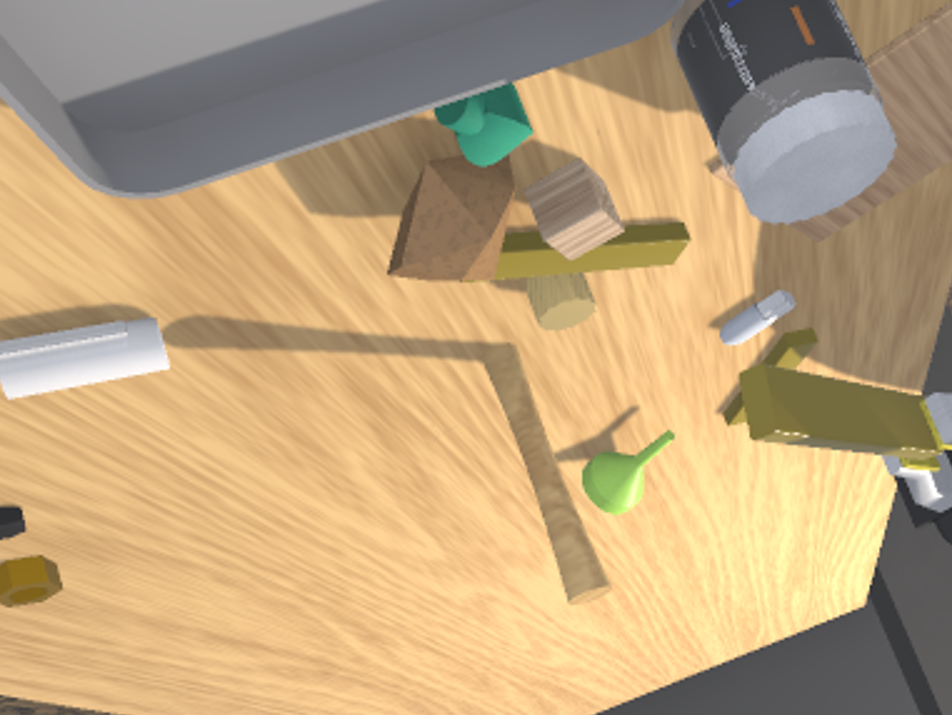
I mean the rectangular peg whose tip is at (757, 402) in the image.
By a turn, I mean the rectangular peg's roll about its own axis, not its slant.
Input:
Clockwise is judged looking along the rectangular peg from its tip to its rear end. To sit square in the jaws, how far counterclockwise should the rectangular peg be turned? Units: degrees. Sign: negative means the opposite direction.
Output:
+12
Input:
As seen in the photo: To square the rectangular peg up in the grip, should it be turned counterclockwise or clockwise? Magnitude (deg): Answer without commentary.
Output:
Counterclockwise, 12°
